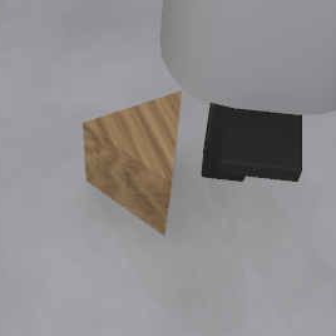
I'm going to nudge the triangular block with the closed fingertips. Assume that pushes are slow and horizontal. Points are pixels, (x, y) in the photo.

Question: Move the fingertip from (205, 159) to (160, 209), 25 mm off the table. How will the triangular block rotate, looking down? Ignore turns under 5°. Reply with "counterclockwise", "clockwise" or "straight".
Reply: clockwise
